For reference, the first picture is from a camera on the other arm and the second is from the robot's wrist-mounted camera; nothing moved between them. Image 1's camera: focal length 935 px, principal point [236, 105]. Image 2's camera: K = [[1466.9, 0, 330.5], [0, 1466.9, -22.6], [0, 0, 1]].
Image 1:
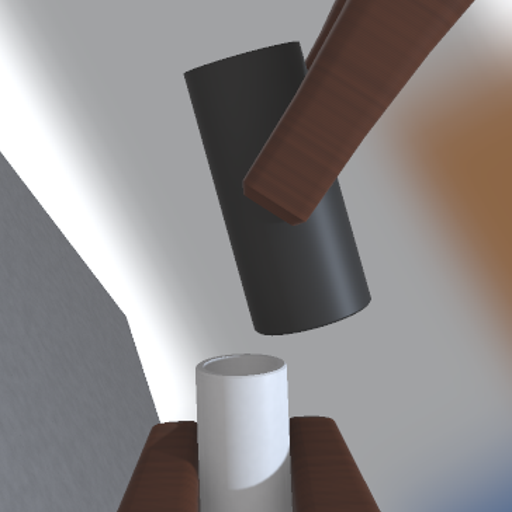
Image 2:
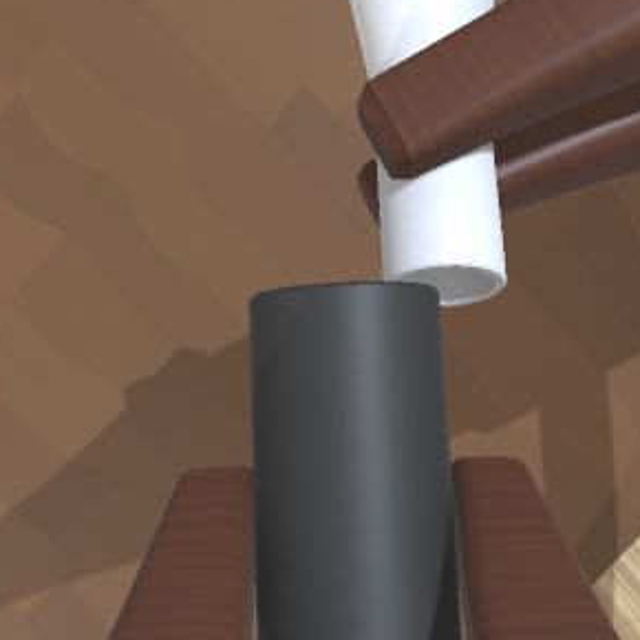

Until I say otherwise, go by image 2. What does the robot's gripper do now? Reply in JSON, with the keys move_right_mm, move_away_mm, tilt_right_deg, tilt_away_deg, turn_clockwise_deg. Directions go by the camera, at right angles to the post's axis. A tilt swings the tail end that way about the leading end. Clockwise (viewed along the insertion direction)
{"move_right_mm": 8.0, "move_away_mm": 9.2, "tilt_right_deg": 0, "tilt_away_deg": -13, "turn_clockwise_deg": 0}
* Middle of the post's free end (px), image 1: [240, 364]
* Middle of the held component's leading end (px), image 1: [313, 315]
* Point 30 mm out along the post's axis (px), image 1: [230, 93]
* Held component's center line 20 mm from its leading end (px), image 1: [268, 154]
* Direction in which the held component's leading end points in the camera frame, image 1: [0.27, 0.96, -0.02]
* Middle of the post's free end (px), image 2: [445, 286]
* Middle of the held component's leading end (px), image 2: [343, 293]
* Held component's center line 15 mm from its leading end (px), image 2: [353, 503]
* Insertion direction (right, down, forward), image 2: [-0.03, -0.85, 0.53]
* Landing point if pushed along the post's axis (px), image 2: [342, 250]
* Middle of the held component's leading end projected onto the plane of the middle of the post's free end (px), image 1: [314, 343]
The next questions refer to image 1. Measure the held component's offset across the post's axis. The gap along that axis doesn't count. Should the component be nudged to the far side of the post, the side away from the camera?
No
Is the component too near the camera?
No
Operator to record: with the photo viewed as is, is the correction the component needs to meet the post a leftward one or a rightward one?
Leftward
